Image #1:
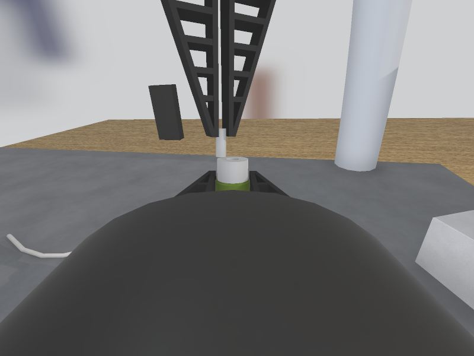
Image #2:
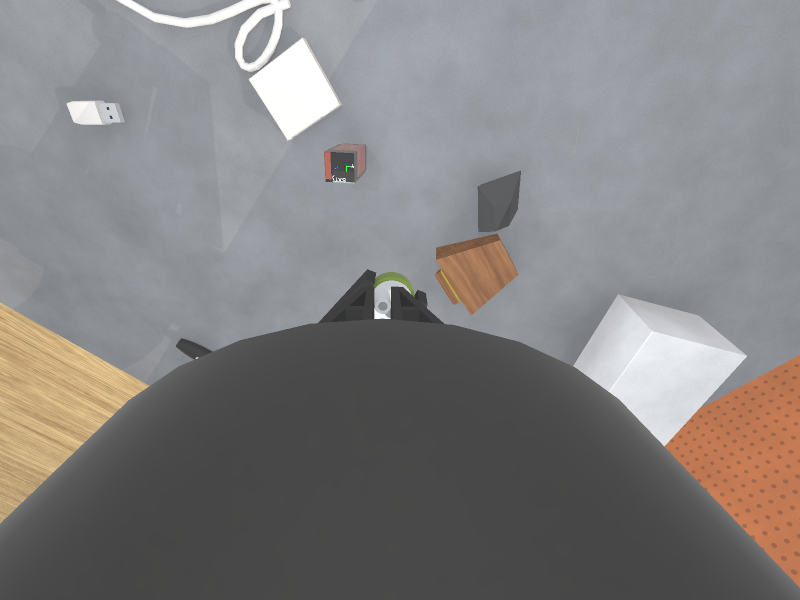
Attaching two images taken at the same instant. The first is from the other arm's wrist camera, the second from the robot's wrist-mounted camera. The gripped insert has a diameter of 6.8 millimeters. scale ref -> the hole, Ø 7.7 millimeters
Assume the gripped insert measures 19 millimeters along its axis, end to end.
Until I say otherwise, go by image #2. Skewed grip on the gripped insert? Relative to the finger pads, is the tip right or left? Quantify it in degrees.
2° left
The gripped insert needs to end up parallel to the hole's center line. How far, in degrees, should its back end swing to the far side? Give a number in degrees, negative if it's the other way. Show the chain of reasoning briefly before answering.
If it were straight, the gripped insert would be seen about 20° from end-on
It's seen about 18° from end-on
Its back end leans 20 - 18 = 2° to the near side, so its tip points to the far side
Final answer: 2
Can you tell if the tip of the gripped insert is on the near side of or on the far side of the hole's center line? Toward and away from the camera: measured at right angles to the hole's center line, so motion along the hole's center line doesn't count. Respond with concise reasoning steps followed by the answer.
Image #2: tip at [381, 292], hole at [392, 310]
Image #1: tip at [221, 156], hole at [232, 158]
Let g be the gap along the axis, d the offset away from image #2's camera, and s the offset to the right in image #2
s ≈ -4.6 mm
In image #2 it looks -8.6 mm out along the axis: 0.4 g + 0.92 d + 0.03 s = -8.6
In image #1 it looks 1.6 mm out along the axis: 0.98 g - 0.17 d + 0.08 s = 1.6
Solving: g = 0.4 mm, d = -9.4 mm
Final answer: near side
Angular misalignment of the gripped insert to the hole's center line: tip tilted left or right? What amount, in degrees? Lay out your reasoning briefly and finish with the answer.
Tip at [381, 292]
10 mm back along its center line: [382, 299]
If it were straight, that would be at [381, 300]
The difference has a component of 0.7 px right
At about 2.33 px/mm, that's 0.7 / 2.33 = 0.3 mm
Its back end leans asin(0.3 / 10) = 2° that way, so its tip points left
Final answer: 2° left
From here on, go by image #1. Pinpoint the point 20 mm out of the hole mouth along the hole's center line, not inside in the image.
[232, 127]
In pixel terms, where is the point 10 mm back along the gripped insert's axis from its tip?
[221, 141]
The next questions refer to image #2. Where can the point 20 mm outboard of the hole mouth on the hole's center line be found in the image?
[393, 329]
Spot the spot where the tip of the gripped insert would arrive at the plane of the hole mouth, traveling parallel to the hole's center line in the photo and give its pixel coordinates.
[381, 291]
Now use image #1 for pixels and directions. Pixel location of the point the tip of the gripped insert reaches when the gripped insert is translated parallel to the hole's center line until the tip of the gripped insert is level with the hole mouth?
[221, 157]
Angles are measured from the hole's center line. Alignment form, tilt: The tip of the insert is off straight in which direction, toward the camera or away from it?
The tip is off straight by 3° toward the camera.
